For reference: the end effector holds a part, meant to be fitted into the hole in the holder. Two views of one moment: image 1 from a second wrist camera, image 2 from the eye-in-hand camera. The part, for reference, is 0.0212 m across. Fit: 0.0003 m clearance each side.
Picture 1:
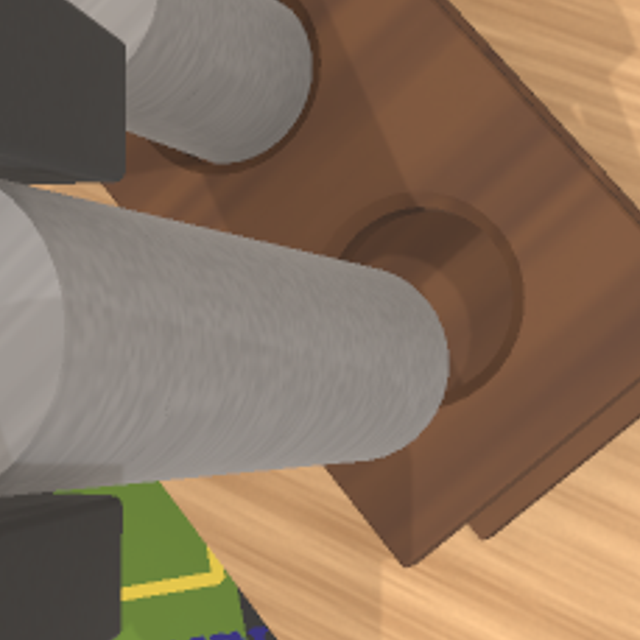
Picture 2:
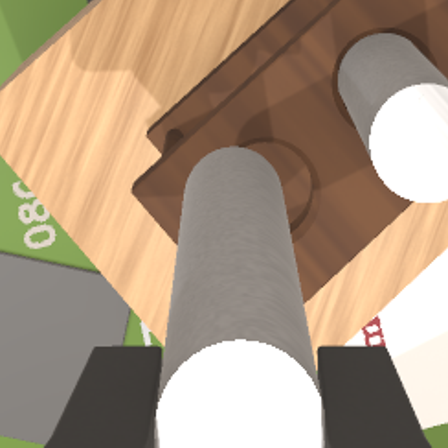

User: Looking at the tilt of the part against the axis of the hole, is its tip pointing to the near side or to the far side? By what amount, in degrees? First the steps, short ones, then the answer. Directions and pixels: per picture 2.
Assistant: Tip at (233, 197)
50 mm back along its center line: (236, 307)
If it were straight, that would be at (236, 319)
The difference has a component of 11.6 px to the near side
At about 6.51 px/mm, that's 11.6 / 6.51 = 1.8 mm
Its back end leans asin(1.8 / 50) = 2° that way, so its tip points to the far side
Answer: far side, 2°

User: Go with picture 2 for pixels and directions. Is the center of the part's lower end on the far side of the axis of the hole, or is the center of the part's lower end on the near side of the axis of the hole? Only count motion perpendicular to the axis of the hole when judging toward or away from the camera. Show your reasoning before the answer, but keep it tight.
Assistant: Picture 2: tip at (233, 197), hole at (265, 194)
Picture 1: tip at (353, 363), hole at (414, 300)
Let g be the gap along the axis, d the offset away from picture 2's camera, and s the offset to the right in picture 2
s ≈ -7.2 mm
In picture 2 it looks -0.1 mm out along the axis: 0.35 g + 0.94 d + 0.04 s = -0.1
In picture 1 it looks 4.8 mm out along the axis: 0.27 g - 0.93 d + 0.27 s = 4.8
Solving: g = 11.2 mm, d = -4.0 mm
Answer: near side

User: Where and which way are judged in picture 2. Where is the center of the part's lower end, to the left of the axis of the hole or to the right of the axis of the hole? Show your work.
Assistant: Tip at (233, 197), hole at (265, 194)
Gap along the axis ≈ 11.5 mm
Pushed straight in, it lands at (232, 178)
Its miss has a component of 31.8 px left
Scale that way ≈ 4.4 px/mm
Offset = 31.8 / 4.4 = 7.2 mm
Answer: left
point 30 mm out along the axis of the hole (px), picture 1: (333, 282)
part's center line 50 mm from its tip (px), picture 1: (148, 349)
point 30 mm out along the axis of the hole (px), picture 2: (273, 253)
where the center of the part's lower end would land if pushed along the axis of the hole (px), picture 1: (383, 365)

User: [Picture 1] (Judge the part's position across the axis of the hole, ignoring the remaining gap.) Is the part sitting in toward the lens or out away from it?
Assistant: out

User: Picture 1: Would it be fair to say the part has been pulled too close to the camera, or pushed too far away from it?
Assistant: pushed
